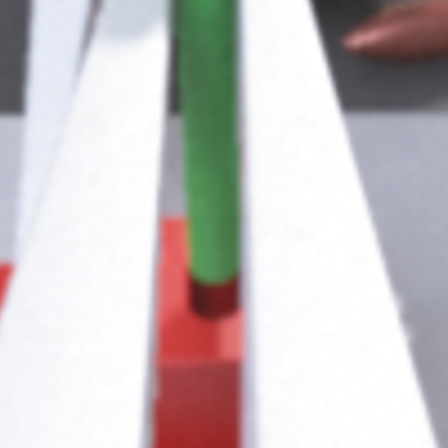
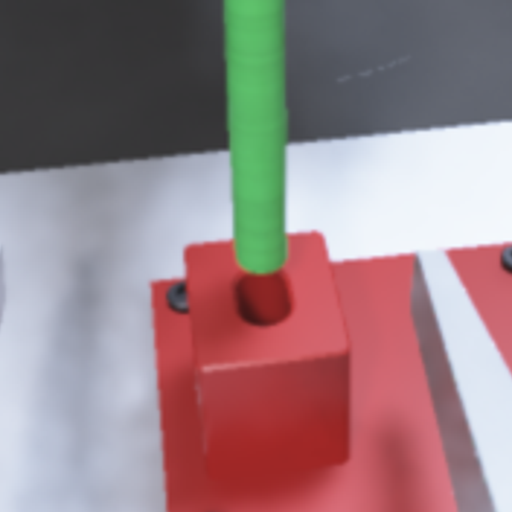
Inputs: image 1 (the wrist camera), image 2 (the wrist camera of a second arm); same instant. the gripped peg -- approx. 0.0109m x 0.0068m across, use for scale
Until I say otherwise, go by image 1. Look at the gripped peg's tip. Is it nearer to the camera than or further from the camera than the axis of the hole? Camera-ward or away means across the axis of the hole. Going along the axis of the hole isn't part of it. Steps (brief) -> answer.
Image 1: tip at (215, 250), hole at (215, 284)
Image 2: tip at (260, 251), hole at (263, 294)
Let g be the gap along the axis, d the offset away from image 1's camera, and s the offset to the right in image 1
s ≈ 0.0 mm
In image 1 it looks 4.0 mm out along the axis: 0.7 g + 0.71 d = 4.0
In image 2 it looks 5.7 mm out along the axis: 0.72 g - 0.7 d - 0.05 s = 5.7
Solving: g = 6.8 mm, d = -1.1 mm
So: Nearer
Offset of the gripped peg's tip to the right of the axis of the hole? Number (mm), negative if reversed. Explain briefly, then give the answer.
Tip at (215, 250), hole at (215, 284)
Gap along the axis ≈ 6.9 mm
Pushed straight in, it lands at (215, 291)
Its miss has a component of 0.1 px to the left
Scale that way ≈ 7.89 px/mm
Offset = 0.1 / 7.89 = 0.0 mm
So: 0.0
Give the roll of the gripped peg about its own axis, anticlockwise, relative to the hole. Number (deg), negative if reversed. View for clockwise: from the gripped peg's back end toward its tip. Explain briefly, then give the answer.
Across its tip, its midline runs from (193, 250) to (237, 249)
Matched to the hole, that would run from (193, 251) to (237, 249)
So it's rolled about 1° clockwise
So: -1
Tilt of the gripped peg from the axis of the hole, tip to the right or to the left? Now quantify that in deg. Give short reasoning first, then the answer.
Tip at (215, 250)
30 mm back along its center line: (210, 71)
If it were straight, that would be at (217, 56)
The difference has a component of 6.9 px to the left
At about 8.71 px/mm, that's 6.9 / 8.71 = 0.8 mm
Its back end leans asin(0.8 / 30) = 2° that way, so its tip points to the right
So: Right, 2°
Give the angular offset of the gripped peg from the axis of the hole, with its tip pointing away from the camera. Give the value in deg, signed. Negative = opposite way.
5
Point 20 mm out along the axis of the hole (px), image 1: (216, 162)
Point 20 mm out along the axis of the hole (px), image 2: (257, 180)
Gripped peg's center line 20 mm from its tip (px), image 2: (257, 124)
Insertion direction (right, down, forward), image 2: [0.04, 0.78, 0.62]
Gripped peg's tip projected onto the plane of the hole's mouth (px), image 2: (262, 288)
